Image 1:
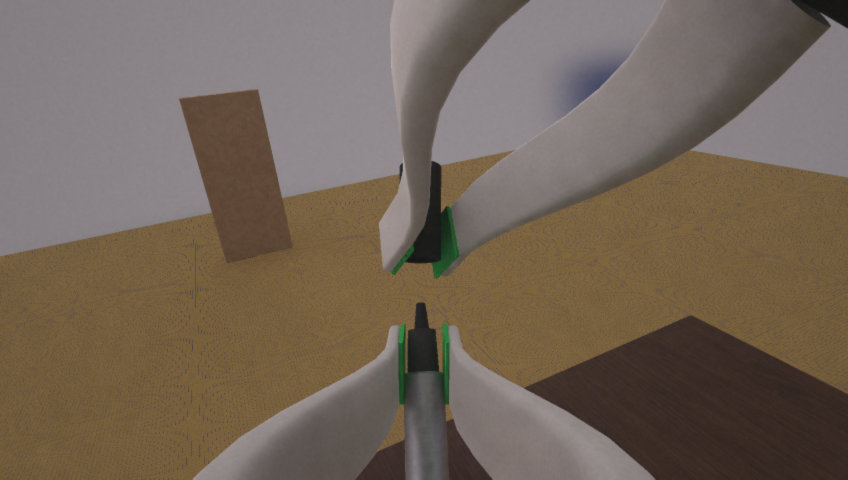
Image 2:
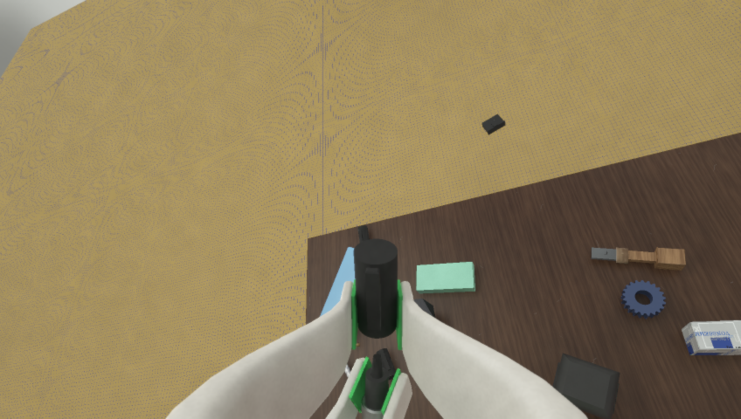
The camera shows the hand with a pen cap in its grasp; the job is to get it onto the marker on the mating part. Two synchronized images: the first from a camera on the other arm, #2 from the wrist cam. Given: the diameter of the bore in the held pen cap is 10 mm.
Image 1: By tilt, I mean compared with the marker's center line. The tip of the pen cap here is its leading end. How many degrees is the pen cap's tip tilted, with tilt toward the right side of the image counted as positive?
-2.8°

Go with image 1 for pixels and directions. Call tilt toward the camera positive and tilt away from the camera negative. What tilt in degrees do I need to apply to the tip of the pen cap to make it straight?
+8.7°

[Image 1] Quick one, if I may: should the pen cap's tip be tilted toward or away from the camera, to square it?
Toward
